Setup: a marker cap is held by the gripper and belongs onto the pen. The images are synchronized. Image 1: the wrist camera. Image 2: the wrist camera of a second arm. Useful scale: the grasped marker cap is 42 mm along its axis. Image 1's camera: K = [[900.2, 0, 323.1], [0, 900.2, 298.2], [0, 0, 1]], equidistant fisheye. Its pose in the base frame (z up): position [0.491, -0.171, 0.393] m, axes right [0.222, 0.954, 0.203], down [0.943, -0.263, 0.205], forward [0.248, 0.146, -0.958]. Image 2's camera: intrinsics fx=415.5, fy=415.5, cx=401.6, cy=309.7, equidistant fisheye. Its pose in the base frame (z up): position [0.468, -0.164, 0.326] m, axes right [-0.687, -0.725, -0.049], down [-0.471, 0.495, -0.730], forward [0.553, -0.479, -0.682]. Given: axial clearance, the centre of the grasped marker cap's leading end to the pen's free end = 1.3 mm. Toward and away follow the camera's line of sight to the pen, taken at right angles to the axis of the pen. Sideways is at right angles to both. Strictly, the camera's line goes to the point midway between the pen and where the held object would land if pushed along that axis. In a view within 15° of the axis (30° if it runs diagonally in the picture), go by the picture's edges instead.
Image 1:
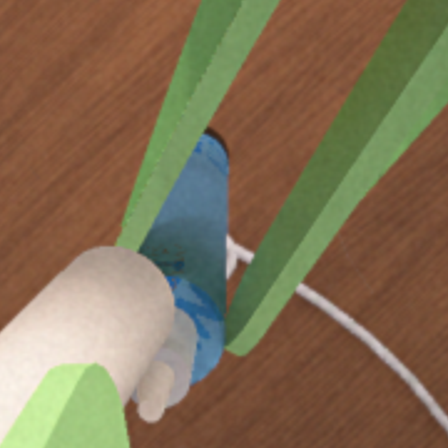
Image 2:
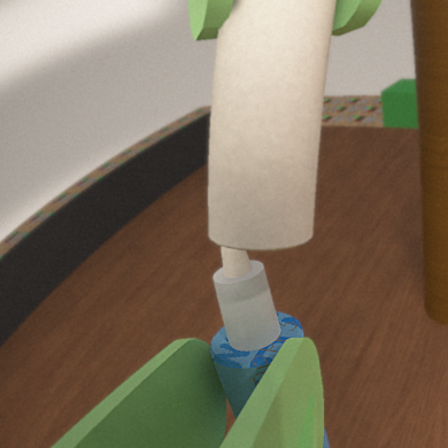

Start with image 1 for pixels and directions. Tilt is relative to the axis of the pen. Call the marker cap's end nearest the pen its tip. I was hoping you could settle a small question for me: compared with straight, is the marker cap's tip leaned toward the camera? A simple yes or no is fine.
Yes

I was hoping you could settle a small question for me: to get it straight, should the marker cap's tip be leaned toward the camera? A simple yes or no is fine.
No

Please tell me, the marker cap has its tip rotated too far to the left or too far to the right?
Too far to the right.

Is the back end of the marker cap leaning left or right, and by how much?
Left, 11°

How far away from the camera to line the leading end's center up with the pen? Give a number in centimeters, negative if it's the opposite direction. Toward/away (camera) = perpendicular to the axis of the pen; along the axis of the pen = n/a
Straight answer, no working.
1.23

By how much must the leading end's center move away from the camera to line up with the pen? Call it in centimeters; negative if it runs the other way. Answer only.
1.23

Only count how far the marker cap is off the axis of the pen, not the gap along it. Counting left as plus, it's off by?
5.9 mm

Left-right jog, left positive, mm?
-5.9 mm
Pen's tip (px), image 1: [150, 410]
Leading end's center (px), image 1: [117, 302]
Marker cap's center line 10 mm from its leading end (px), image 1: [84, 343]
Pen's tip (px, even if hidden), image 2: [227, 223]
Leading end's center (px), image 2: [260, 235]
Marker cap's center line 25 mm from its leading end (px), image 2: [276, 21]
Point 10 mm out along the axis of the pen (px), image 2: [214, 157]
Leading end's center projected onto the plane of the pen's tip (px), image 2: [262, 245]
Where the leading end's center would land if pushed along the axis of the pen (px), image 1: [118, 297]
